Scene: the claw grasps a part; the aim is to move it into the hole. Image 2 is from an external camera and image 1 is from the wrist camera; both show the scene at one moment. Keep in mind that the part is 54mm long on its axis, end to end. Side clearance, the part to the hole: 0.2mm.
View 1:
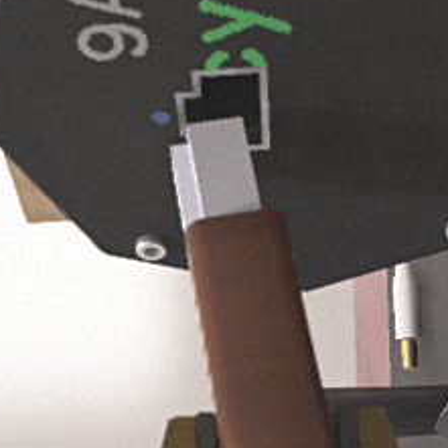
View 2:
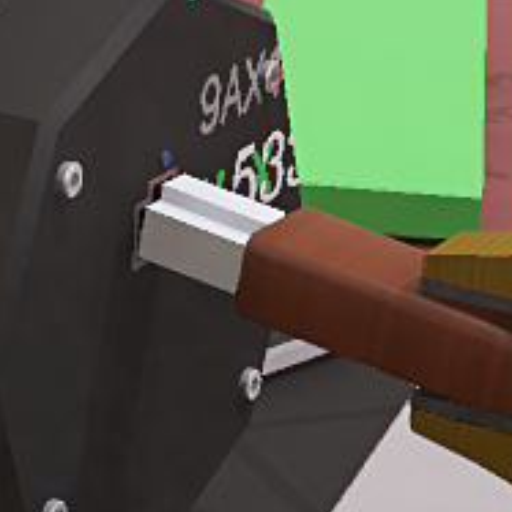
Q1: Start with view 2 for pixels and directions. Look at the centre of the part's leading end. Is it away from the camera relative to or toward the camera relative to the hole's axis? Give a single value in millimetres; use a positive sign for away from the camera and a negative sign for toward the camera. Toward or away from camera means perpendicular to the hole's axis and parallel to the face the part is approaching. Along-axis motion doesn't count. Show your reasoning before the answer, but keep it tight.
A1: View 2: tip at (164, 219), hole at (160, 223)
View 1: tip at (216, 151), hole at (232, 111)
Let g be the gap along the axis, d the offset away from view 2's camera, and s the offset downward in view 2
s ≈ -0.6 mm
In view 2 it looks 0.4 mm out along the axis: 0.9 g + 0.44 d = 0.4
In view 1 it looks 4.7 mm out along the axis: 0.72 g - 0.65 d + 0.25 s = 4.7
Solving: g = 2.7 mm, d = -4.5 mm
Answer: -4.5
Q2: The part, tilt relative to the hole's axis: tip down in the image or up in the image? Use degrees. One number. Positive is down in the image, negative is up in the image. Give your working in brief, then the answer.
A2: Tip at (164, 219)
30 mm back along its center line: (375, 300)
If it were straight, that would be at (383, 269)
The difference has a component of 31.8 px down in the image
At about 8.26 px/mm, that's 31.8 / 8.26 = 3.8 mm
Its rear end leans asin(3.8 / 30) = 7° that way, so its tip points up in the image
Answer: -7
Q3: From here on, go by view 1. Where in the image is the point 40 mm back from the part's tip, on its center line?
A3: (273, 440)
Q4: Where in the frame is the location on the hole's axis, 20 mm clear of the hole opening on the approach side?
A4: (238, 244)
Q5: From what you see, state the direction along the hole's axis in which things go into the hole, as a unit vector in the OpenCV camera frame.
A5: [-0.05, -0.88, 0.47]
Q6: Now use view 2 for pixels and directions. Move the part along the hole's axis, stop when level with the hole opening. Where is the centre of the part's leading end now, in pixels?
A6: (146, 214)
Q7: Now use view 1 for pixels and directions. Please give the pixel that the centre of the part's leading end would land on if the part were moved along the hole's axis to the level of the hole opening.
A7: (215, 135)
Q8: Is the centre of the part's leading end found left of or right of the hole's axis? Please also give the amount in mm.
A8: Left, 2.1 mm
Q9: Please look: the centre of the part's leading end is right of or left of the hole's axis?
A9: Left
